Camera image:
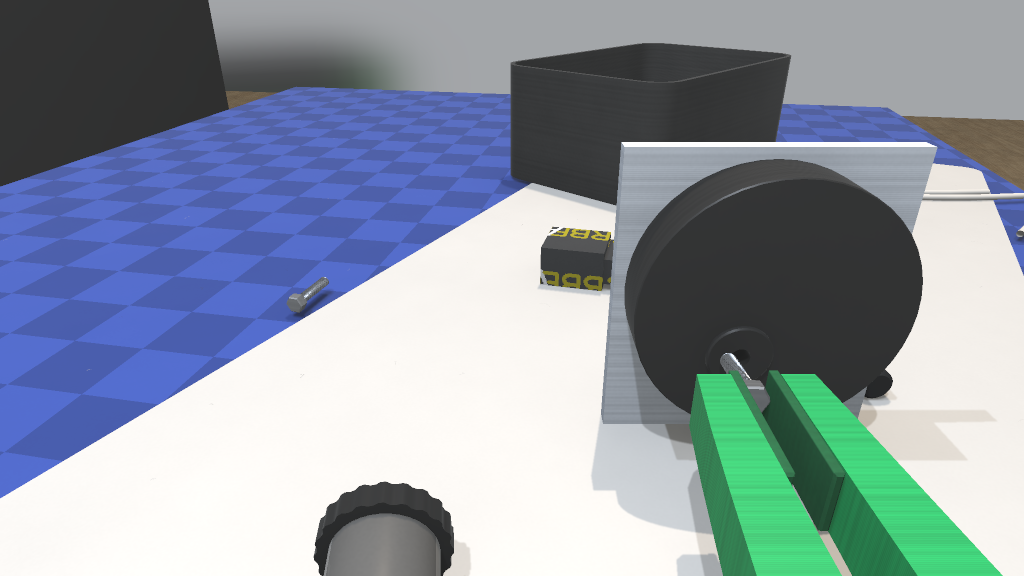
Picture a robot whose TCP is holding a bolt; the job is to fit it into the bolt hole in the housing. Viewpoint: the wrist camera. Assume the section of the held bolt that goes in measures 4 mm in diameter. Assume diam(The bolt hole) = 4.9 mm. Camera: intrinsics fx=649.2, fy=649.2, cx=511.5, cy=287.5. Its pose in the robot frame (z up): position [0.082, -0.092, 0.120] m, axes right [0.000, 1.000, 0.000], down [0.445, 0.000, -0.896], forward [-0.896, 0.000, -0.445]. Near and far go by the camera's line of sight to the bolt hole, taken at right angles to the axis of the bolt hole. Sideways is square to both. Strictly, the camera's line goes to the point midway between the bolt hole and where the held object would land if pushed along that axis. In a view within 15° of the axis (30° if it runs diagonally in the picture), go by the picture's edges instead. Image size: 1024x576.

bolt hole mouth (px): (740, 357)
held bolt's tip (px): (728, 360)
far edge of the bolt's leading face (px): (731, 366)
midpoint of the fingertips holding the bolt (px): (747, 395)
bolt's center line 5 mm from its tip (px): (733, 368)
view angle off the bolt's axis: 26°
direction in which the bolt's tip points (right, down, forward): [0.07, -0.28, 0.96]
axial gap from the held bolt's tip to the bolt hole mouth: 1.4 mm
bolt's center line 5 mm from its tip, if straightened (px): (734, 371)
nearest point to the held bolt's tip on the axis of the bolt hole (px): (742, 361)
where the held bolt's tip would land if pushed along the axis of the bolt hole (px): (726, 356)

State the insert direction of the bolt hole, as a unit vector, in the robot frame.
[-1.00, 0.00, 0.00]

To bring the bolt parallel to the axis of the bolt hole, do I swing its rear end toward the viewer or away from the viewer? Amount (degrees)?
away, 11°

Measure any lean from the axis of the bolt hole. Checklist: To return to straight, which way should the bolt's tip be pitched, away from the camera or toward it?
The tip should be pitched 11° toward the camera.

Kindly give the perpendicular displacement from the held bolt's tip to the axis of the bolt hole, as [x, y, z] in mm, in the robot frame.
[0.0, 3.5, -0.2]

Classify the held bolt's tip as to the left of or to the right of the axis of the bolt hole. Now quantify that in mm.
left, 2.8 mm

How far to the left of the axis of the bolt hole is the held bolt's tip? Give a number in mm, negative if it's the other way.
2.8

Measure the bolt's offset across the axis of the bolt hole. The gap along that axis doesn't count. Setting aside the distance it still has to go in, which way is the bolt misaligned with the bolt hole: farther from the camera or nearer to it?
Nearer
